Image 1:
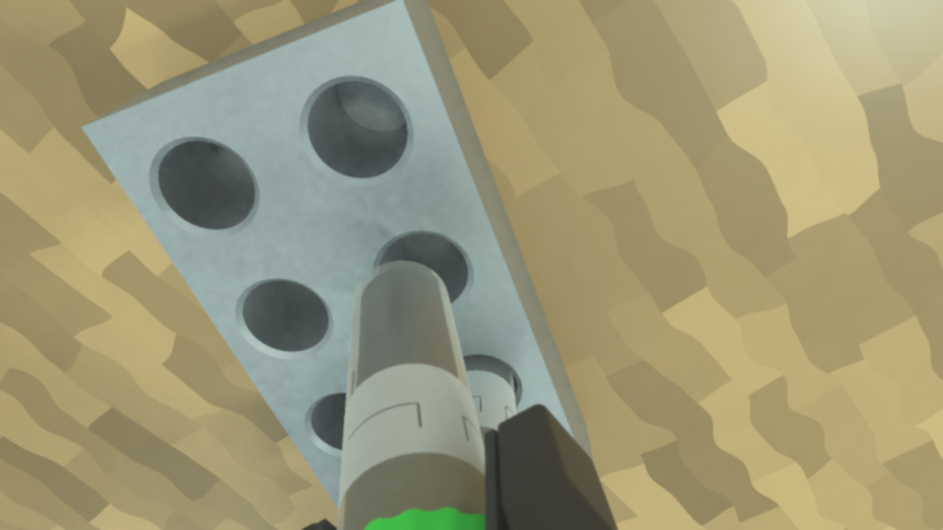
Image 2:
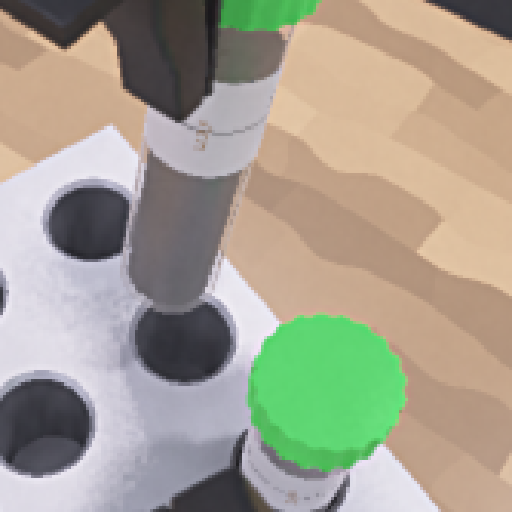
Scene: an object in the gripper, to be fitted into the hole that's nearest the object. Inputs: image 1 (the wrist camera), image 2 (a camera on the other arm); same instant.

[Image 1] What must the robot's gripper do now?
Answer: Swing the object's tail end 7 degrees left and 7 degrees farther from the camera, pivoting on its tip. Move the object 5.5 mm right and 5.7 mm farther from the camera. Then push it straight in.
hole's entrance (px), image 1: [423, 276]
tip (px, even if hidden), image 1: [401, 302]
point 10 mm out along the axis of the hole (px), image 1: [421, 291]
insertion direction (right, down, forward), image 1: [0.01, -0.49, 0.87]
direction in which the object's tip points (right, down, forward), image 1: [-0.13, -0.40, 0.91]
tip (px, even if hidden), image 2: [167, 275]
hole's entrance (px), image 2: [183, 334]
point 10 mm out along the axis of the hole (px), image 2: [184, 319]
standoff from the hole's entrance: 27.4 mm
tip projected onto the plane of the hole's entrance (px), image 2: [164, 319]
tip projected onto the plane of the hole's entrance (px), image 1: [409, 259]
